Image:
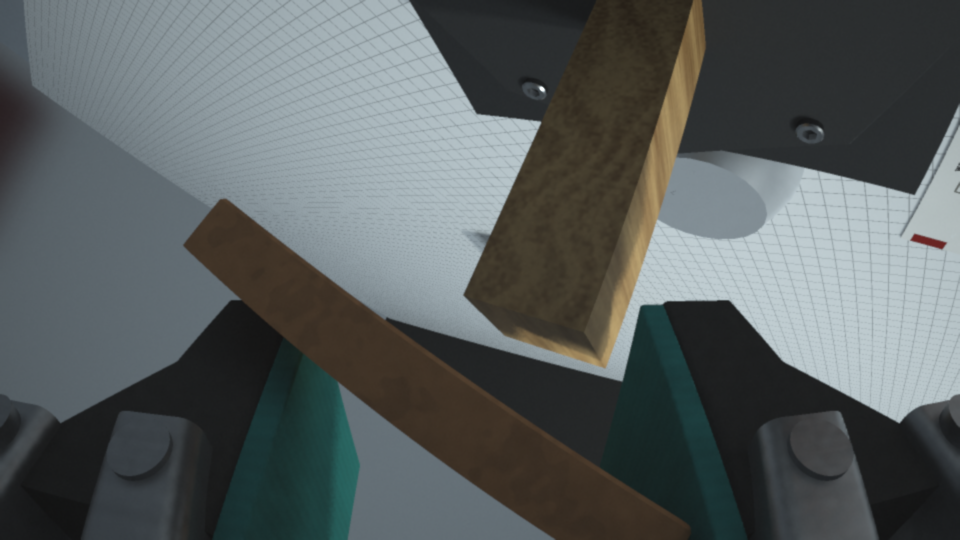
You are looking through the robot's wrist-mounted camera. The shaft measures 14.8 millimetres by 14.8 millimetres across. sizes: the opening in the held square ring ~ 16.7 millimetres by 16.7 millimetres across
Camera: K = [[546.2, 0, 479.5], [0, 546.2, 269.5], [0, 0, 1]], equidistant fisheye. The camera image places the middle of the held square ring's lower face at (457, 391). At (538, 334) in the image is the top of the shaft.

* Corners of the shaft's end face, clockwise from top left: (462, 295), (584, 332), (605, 368), (504, 335)
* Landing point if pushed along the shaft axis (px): (499, 294)
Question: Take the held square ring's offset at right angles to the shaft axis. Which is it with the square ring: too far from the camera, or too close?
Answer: Too close to the camera, 10.8 mm.
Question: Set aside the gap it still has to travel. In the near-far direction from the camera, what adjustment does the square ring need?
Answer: Move it farther from the camera.
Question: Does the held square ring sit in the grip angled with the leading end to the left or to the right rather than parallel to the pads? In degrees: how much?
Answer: Right, 35°
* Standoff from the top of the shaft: 10.5 mm
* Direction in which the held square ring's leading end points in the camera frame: [0.58, -0.78, 0.25]
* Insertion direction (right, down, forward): [0.39, -0.88, 0.27]
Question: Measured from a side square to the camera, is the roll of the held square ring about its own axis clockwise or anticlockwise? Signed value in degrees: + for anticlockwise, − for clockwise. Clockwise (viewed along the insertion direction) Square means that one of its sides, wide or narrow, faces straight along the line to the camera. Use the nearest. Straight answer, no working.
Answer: 10
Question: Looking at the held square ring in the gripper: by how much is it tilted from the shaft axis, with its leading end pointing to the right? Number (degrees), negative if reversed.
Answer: 12
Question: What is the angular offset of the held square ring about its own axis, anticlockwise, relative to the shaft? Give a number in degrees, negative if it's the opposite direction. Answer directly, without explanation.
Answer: -18
